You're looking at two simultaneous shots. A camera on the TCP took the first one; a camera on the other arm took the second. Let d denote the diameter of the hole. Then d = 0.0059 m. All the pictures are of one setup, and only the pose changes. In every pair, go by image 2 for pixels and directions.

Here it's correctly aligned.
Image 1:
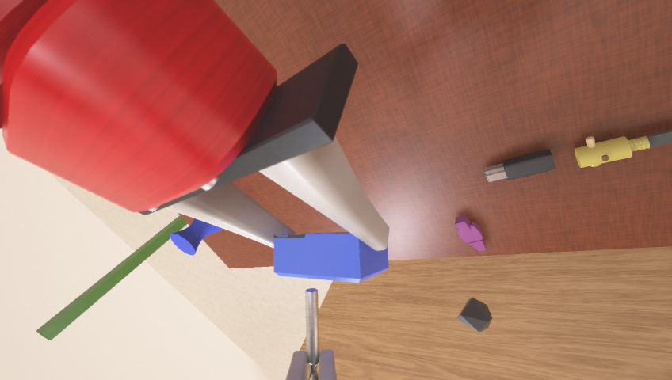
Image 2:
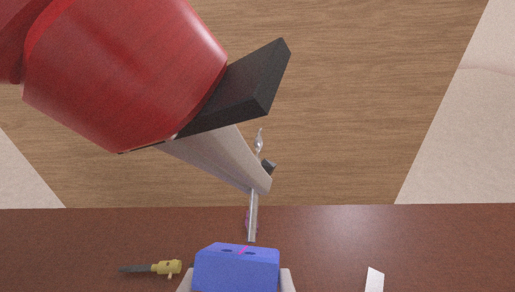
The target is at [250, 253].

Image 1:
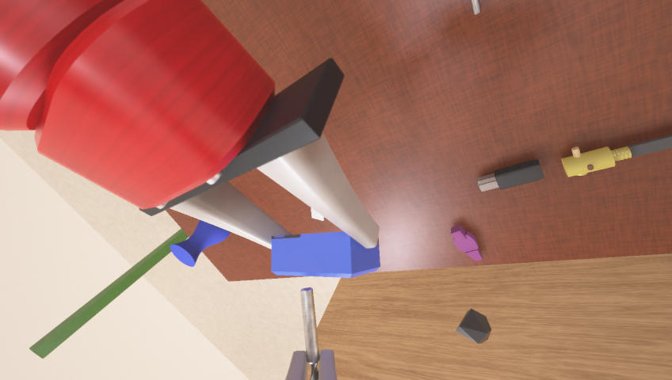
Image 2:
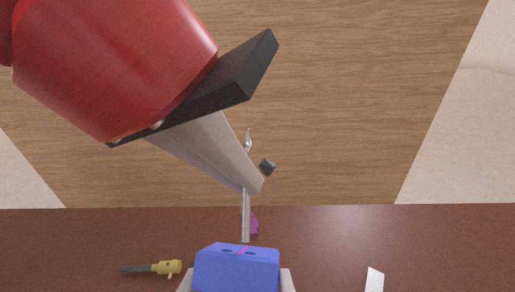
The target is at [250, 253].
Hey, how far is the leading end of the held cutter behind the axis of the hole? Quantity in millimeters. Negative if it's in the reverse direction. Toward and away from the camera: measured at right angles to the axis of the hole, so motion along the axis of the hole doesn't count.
-2.7

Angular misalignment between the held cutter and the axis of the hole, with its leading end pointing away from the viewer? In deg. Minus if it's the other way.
-3

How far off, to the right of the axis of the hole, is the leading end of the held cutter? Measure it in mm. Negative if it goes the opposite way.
-3.0
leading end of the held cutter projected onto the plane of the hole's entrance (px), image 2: [243, 254]

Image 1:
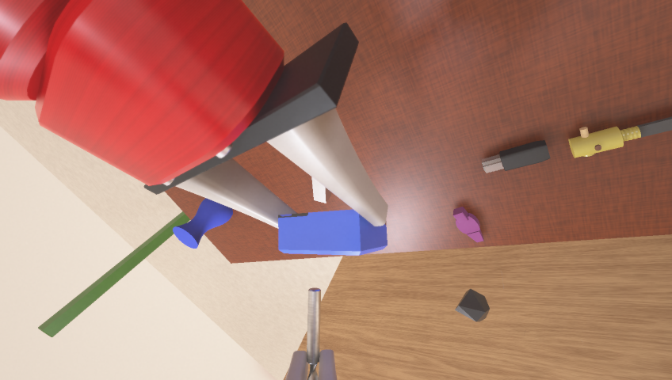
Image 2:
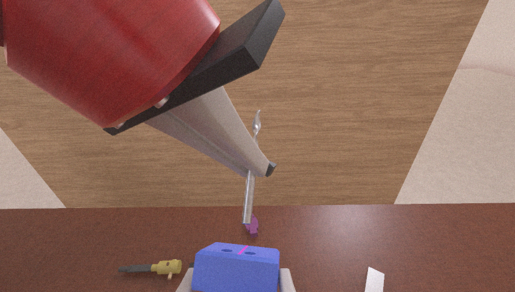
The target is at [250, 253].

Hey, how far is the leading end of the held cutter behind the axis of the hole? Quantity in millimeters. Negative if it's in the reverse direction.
-3.1

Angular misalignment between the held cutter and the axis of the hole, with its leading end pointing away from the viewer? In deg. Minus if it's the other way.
3

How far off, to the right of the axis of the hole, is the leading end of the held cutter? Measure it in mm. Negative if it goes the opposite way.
-3.1
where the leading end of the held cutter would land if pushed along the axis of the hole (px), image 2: [243, 254]
